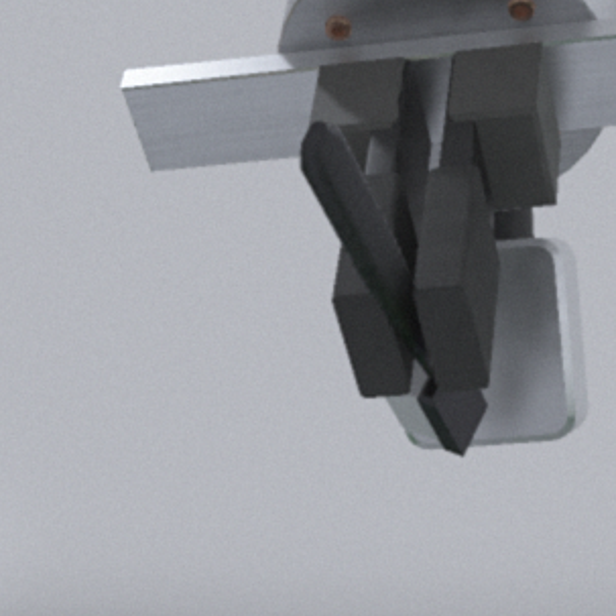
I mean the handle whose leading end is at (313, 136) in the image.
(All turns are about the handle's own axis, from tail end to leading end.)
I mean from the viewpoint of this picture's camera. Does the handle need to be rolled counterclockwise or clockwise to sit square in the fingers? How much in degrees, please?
counterclockwise, 25°

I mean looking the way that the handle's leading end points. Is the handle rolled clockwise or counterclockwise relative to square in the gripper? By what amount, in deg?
counterclockwise, 25°

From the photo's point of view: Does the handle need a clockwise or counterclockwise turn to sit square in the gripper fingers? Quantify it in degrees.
counterclockwise, 25°

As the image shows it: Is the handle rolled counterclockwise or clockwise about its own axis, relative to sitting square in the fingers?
clockwise
